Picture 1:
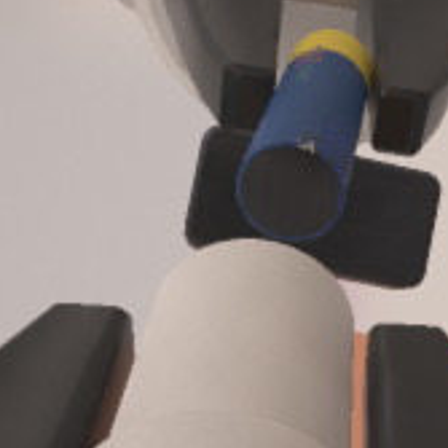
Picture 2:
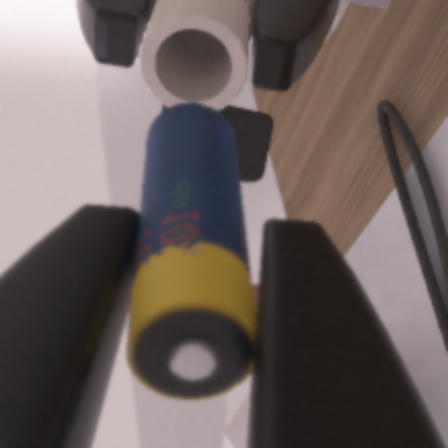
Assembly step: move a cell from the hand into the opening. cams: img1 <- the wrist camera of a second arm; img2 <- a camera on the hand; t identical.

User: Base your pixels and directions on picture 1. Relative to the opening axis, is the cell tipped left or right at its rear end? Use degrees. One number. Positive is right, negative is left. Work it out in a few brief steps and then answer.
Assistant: Tip at (290, 193)
50 mm back along its center line: (331, 70)
If it were straight, that would be at (310, 61)
The difference has a component of 22.3 px right
At about 5.85 px/mm, that's 22.3 / 5.85 = 3.8 mm
Its rear end leans asin(3.8 / 50) = 4° that way, so its tip points left
Final answer: 4
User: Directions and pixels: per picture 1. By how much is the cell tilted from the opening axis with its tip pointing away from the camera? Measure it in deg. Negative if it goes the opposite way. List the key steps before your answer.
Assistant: Tip at (290, 193)
50 mm back along its center line: (331, 70)
If it were straight, that would be at (310, 61)
The difference has a component of 5.0 px farther from the camera
At about 5.61 px/mm, that's 5.0 / 5.61 = 0.9 mm
Its rear end leans asin(0.9 / 50) = 1° that way, so its tip points closer to the camera
Final answer: -1
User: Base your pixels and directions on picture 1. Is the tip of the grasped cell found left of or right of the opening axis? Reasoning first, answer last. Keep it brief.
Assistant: Tip at (290, 193), opening at (254, 323)
Gap along the axis ≈ 28.4 mm
Pushed straight in, it lands at (271, 317)
Its miss has a component of 15.5 px right
Scale that way ≈ 9.6 px/mm
Offset = 15.5 / 9.6 = 1.6 mm
Final answer: Right
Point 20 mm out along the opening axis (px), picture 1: (270, 231)
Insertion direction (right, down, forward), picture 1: [0.01, 0.55, -0.84]
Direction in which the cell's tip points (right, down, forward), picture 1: [-0.06, 0.52, -0.85]
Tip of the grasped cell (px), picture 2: (191, 142)
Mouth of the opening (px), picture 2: (193, 66)
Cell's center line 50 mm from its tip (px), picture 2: (193, 355)
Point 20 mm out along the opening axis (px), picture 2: (185, 112)
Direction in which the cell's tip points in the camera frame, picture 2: [-0.13, -0.55, 0.82]
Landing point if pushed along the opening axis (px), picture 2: (202, 72)
